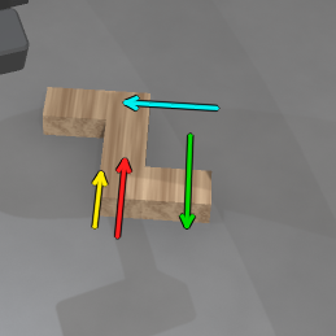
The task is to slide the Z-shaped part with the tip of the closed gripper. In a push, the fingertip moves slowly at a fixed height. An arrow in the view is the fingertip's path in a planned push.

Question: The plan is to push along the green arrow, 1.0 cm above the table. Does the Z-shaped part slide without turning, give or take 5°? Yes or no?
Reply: No
